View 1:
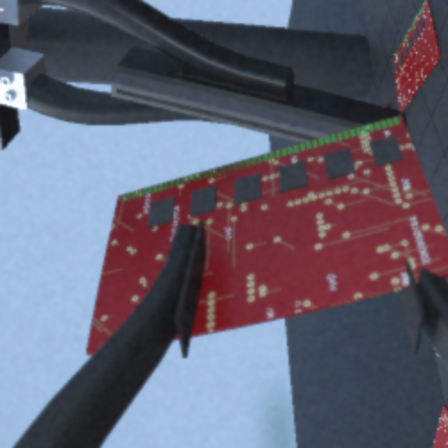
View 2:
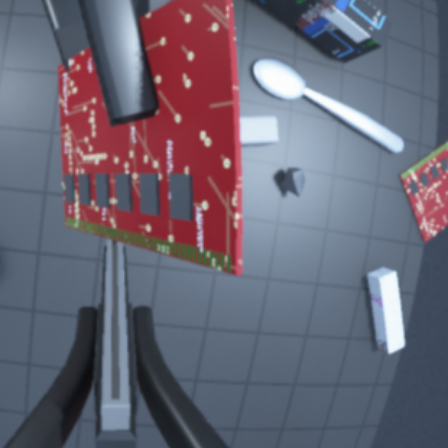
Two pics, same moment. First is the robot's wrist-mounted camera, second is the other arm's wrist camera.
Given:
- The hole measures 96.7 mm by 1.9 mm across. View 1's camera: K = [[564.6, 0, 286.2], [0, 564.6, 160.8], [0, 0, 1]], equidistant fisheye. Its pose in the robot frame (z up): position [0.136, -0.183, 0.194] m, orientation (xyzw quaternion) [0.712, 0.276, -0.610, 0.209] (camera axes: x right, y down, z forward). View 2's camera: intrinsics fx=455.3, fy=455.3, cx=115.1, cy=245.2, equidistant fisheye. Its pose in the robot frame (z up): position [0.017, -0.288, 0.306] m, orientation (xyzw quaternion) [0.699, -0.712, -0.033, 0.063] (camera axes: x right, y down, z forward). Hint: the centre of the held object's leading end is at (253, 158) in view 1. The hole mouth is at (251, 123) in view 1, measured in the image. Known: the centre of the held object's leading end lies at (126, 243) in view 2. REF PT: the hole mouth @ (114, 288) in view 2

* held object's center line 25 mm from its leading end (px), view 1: (255, 213)
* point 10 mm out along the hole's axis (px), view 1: (244, 141)
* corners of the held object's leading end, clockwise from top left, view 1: (124, 193), (393, 117), (394, 121), (126, 196)
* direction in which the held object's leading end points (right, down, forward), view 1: [-0.07, -0.62, 0.78]
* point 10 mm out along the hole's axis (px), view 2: (114, 258)
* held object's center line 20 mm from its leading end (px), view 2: (124, 175)
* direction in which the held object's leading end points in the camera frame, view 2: [0.04, 0.98, 0.18]
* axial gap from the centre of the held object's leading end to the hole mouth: 1.3 cm
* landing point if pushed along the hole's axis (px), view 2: (126, 282)
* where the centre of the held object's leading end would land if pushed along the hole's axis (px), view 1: (261, 134)
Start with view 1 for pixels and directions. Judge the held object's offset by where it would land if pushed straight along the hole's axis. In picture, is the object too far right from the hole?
Yes
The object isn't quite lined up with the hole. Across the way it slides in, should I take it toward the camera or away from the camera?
toward
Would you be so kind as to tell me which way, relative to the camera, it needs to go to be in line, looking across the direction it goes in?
Toward the camera
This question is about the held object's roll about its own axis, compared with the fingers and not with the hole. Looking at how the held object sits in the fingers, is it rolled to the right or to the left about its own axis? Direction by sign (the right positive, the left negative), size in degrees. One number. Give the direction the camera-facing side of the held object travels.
-15
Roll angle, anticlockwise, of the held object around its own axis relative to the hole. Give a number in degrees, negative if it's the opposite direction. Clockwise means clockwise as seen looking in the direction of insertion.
27
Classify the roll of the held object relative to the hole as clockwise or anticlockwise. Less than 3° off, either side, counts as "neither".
anticlockwise
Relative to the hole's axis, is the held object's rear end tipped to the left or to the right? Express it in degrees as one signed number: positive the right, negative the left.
13
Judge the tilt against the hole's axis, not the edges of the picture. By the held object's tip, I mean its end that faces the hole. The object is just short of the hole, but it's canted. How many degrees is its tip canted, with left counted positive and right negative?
+13°
